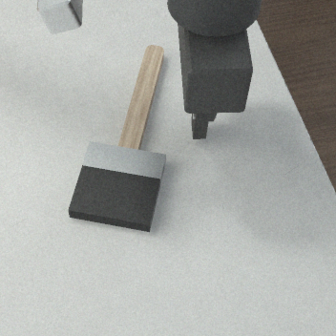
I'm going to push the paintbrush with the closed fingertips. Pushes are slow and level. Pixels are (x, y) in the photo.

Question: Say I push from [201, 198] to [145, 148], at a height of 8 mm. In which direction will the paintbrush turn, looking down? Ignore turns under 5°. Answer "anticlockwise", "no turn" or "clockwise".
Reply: anticlockwise
